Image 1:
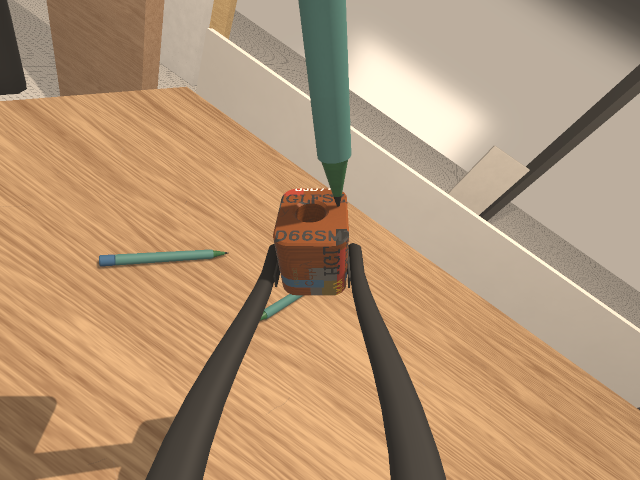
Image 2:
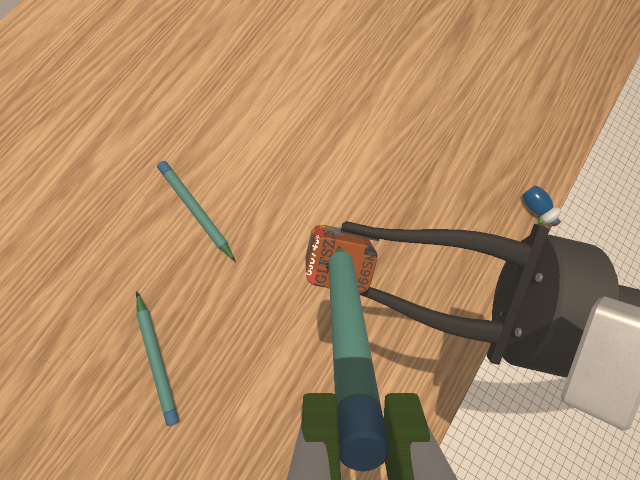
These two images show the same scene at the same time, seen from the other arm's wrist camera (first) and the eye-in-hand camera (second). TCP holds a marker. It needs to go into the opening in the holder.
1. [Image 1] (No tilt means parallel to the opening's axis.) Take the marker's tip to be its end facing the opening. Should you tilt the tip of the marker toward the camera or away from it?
away
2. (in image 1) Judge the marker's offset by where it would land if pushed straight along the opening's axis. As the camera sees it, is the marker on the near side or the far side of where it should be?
the far side
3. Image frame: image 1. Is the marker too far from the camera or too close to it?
Too far from the camera, by 2.4 mm.
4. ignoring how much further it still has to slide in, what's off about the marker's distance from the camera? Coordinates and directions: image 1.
it's too far
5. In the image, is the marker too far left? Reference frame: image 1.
No
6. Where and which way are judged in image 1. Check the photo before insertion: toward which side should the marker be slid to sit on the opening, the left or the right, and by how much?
The left, 11.2 mm
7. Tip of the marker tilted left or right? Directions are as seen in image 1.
Right
